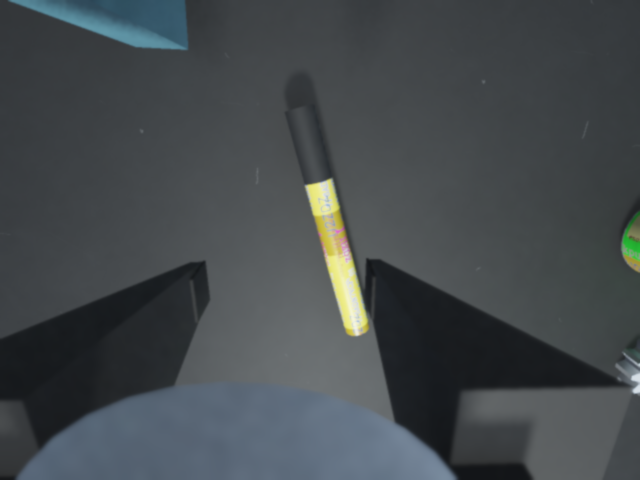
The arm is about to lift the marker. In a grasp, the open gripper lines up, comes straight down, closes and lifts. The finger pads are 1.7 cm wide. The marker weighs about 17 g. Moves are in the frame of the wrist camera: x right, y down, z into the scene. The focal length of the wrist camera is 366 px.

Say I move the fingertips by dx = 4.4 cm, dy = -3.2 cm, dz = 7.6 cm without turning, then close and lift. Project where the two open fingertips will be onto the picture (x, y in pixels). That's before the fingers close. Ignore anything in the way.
(321, 211) and (422, 209)

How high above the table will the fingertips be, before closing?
0.5 cm

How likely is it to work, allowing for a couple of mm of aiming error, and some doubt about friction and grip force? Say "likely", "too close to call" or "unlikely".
unlikely

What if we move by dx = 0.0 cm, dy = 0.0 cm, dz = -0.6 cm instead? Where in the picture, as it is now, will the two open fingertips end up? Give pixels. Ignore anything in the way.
(203, 282) and (367, 279)

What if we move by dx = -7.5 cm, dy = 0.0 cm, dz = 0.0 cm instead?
(11, 280) and (170, 278)
